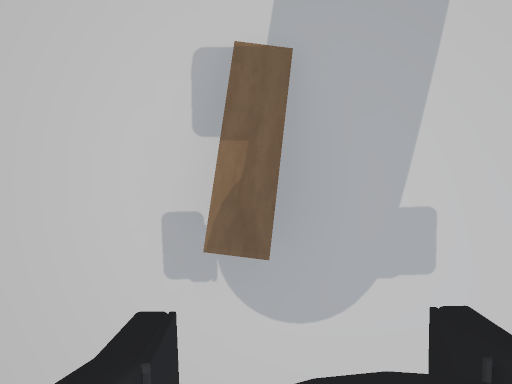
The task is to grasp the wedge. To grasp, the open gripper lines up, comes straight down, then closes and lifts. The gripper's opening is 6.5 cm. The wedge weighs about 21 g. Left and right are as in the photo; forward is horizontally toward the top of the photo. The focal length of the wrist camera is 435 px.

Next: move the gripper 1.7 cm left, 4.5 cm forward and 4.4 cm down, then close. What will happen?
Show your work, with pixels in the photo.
Open fingertips: (150, 169) and (336, 165)
Their height above the table: 3.4 cm
Way in: clear.
Between the pads: nothing. They close 0.9 cm short of it.
Answer: The fingers miss it, and close on air.

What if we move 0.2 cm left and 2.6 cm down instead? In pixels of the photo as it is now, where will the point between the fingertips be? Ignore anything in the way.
(290, 312)

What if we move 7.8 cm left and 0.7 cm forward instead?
(4, 322)

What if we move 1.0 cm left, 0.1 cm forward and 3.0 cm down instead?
(264, 304)
